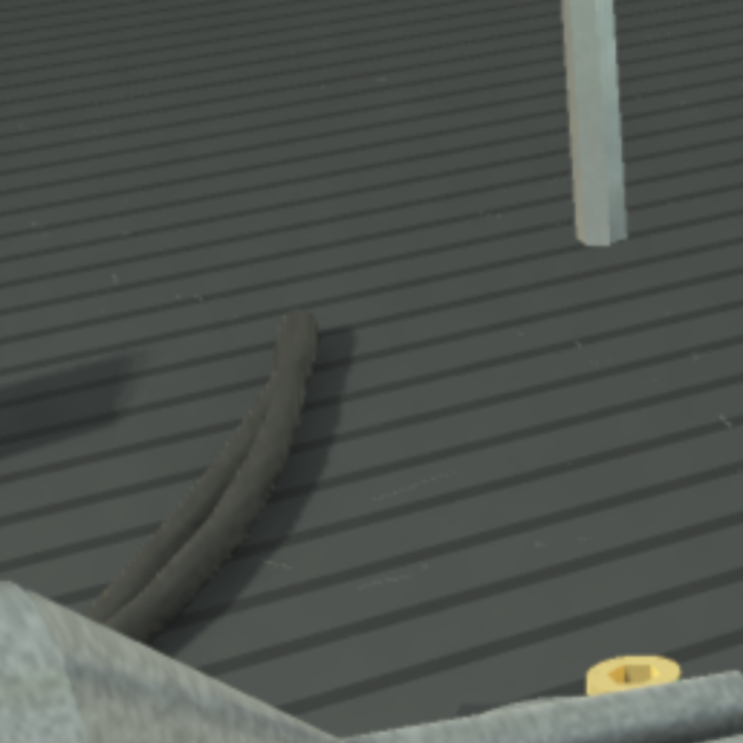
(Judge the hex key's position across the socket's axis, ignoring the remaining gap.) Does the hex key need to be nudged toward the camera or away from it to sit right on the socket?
Away from it
